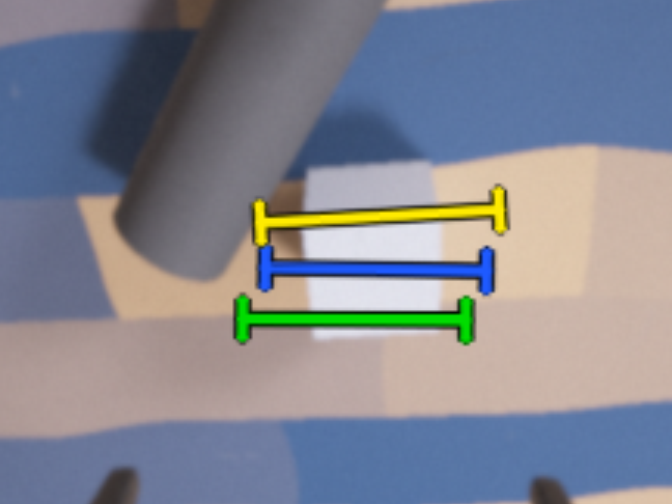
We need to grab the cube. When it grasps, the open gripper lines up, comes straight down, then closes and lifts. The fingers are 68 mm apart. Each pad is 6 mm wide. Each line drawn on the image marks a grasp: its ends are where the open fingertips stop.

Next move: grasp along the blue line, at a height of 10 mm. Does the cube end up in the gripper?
Yes
